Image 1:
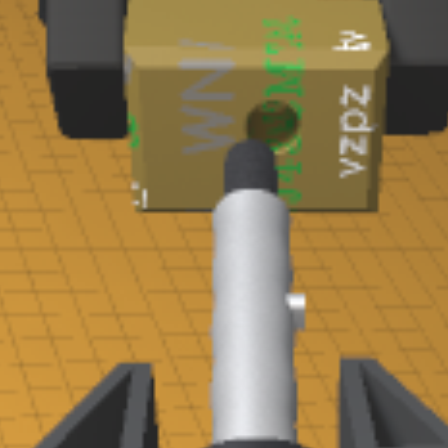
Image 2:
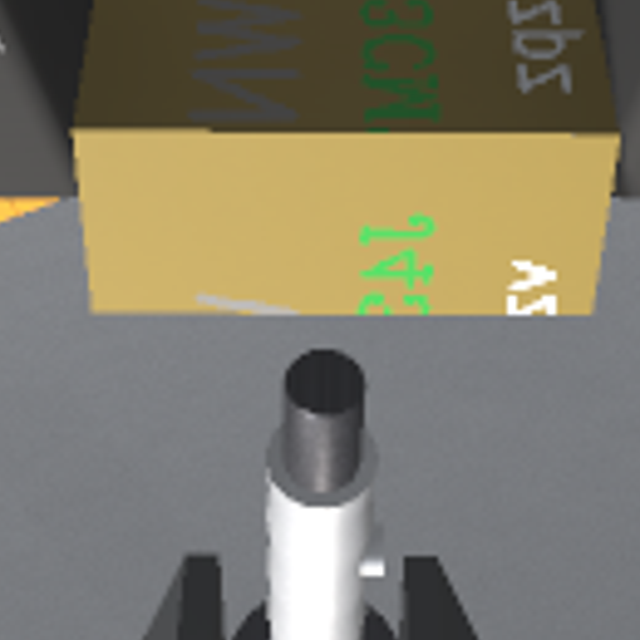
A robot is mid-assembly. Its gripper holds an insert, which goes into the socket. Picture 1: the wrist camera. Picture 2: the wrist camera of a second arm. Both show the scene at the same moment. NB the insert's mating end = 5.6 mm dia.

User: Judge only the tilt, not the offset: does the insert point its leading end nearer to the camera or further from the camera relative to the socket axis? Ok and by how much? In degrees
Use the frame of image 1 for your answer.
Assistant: nearer, 9°
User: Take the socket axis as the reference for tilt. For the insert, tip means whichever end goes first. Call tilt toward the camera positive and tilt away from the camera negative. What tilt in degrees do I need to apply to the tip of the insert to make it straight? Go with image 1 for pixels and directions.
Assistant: -9°
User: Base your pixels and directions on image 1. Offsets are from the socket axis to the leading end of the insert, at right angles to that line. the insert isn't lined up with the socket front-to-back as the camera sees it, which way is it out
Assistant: forward, toward the camera
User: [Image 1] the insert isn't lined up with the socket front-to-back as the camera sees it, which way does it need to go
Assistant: back, away from the camera
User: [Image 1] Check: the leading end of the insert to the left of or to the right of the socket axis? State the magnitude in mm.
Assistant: left, 2.7 mm
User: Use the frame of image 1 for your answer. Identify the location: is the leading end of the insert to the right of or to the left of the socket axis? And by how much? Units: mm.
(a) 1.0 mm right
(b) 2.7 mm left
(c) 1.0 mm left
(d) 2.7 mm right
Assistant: b
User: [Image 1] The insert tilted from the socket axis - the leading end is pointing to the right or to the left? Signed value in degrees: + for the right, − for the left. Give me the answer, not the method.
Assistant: 1
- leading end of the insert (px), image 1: [250, 159]
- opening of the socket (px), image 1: [273, 127]
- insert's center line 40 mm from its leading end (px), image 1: [254, 436]
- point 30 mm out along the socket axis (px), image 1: [281, 270]
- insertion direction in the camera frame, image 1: [-0.06, -0.68, 0.73]
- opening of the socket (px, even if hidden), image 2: [369, 230]
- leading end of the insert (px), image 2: [324, 382]
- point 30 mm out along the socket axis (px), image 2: [358, 515]
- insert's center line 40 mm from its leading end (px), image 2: [316, 635]
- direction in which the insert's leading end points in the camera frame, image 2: [0.03, -0.66, -0.75]
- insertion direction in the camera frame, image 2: [0.02, -0.77, -0.64]
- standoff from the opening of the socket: 12.0 mm
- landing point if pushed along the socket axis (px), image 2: [326, 256]
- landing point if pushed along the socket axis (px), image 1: [249, 108]
